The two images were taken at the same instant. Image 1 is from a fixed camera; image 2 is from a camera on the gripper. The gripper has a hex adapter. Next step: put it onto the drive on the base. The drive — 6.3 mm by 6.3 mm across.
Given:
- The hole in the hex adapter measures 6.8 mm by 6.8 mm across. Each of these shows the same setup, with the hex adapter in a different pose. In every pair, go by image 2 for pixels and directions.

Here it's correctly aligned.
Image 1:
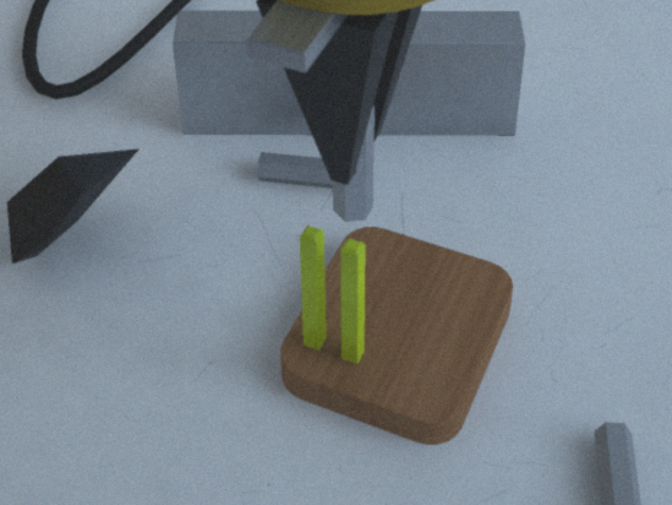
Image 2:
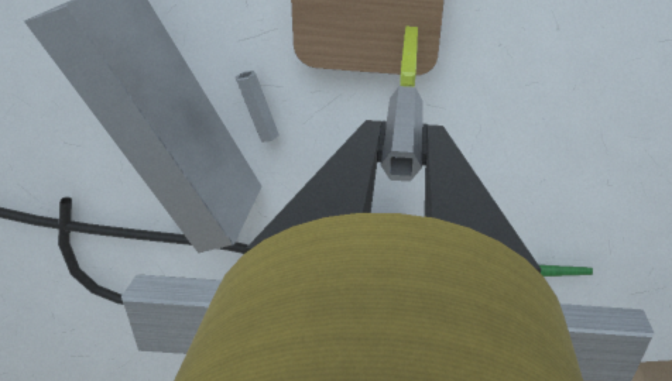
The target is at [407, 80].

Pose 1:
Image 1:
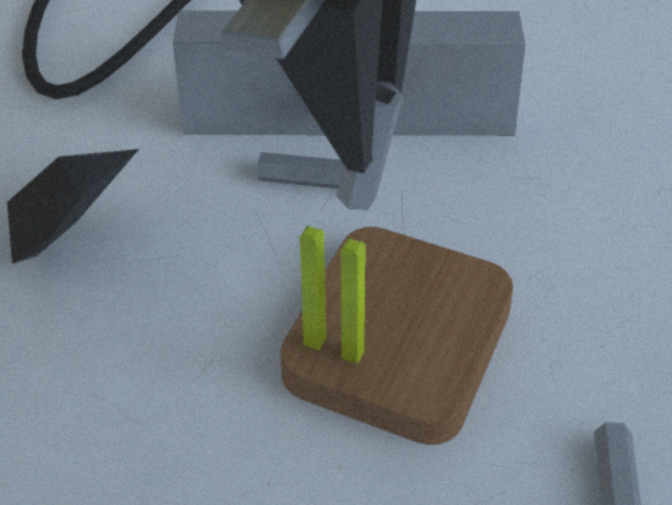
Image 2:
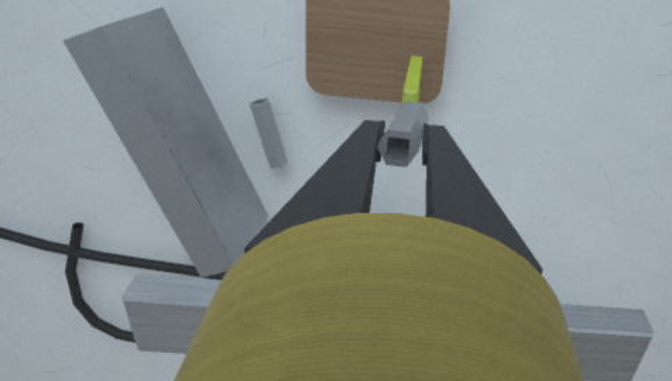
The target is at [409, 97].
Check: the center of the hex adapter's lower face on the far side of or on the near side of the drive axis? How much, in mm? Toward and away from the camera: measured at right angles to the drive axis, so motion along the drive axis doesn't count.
near side, 2 mm
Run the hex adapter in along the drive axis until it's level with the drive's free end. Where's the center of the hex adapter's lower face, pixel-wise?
[416, 93]
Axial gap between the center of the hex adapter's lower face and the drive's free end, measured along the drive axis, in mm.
25 mm

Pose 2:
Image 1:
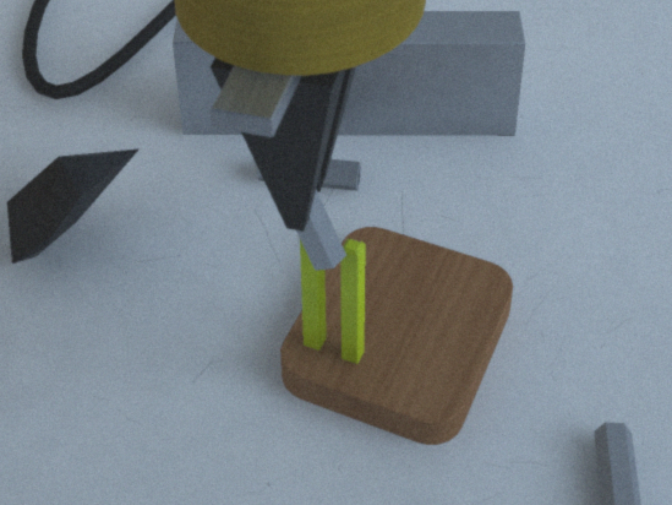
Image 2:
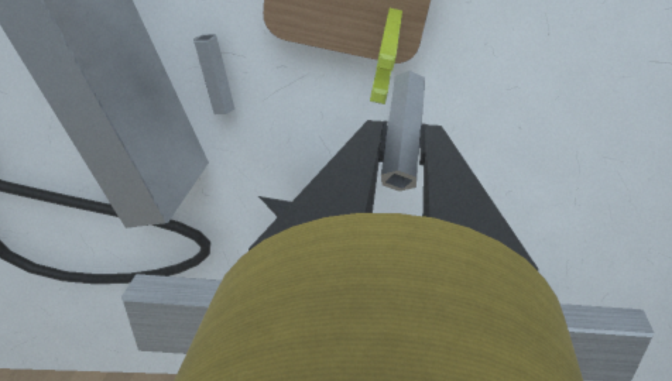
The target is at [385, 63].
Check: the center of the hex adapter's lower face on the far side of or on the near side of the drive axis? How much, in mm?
far side, 5 mm
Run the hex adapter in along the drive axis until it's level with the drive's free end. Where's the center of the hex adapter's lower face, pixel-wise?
[410, 79]
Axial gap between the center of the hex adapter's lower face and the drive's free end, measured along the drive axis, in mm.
2 mm
